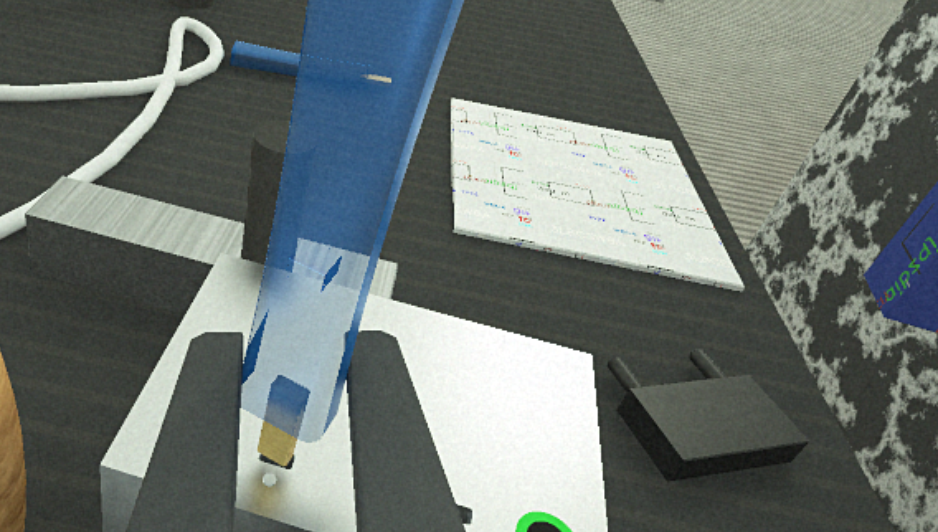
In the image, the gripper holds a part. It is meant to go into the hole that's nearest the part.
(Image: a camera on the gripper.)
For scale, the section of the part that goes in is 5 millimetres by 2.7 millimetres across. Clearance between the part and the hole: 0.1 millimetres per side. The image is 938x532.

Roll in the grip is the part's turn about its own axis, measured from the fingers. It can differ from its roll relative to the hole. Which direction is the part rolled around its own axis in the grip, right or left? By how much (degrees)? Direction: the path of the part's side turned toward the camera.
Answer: Left, 29°
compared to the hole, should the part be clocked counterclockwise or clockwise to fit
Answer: counterclockwise
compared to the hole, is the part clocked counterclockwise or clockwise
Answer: clockwise
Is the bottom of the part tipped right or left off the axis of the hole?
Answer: Left
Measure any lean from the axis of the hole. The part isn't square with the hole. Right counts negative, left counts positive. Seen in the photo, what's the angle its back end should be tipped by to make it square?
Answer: 2°
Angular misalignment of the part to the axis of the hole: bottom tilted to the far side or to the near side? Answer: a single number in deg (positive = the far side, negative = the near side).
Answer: 1
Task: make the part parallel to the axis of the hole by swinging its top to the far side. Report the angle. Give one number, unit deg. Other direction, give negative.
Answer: 1
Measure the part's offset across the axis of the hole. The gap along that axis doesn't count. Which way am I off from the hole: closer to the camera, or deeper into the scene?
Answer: Closer to the camera.
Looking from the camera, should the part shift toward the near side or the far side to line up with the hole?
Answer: Far side
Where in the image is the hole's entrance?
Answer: (277, 457)
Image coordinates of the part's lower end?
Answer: (274, 453)
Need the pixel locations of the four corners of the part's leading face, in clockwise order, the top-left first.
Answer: (264, 438), (293, 455), (285, 467), (255, 451)
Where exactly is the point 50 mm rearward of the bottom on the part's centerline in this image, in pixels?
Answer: (342, 175)
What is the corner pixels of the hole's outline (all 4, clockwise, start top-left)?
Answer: (263, 445), (295, 455), (291, 470), (257, 460)
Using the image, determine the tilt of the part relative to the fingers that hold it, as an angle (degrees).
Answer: 93°
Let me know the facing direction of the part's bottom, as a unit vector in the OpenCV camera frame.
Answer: [-0.16, 0.76, 0.63]
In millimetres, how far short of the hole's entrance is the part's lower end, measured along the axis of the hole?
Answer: 2.8 mm
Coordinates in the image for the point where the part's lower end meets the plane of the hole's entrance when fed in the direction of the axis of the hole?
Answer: (272, 464)
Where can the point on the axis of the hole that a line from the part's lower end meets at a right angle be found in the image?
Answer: (279, 446)
